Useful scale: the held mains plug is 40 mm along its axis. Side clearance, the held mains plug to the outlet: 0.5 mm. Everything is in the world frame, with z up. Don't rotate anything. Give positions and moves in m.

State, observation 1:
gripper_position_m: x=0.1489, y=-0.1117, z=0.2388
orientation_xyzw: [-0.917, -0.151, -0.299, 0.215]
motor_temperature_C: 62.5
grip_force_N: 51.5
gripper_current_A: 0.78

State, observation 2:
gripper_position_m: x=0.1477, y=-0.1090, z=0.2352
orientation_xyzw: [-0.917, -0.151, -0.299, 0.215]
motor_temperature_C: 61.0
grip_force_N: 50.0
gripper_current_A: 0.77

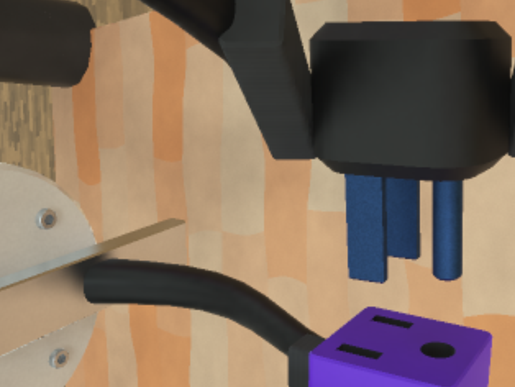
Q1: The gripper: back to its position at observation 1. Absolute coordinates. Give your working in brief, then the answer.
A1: Now at x=0.1477, y=-0.1090, z=0.2352
Move by x=0.0012, y=-0.0027, z=0.0036
x: 0.1477 + 0.0012 = 0.1489
y: -0.1090 - 0.0027 = -0.1117
z: 0.2352 + 0.0036 = 0.2388
Final answer: x=0.1489, y=-0.1117, z=0.2388
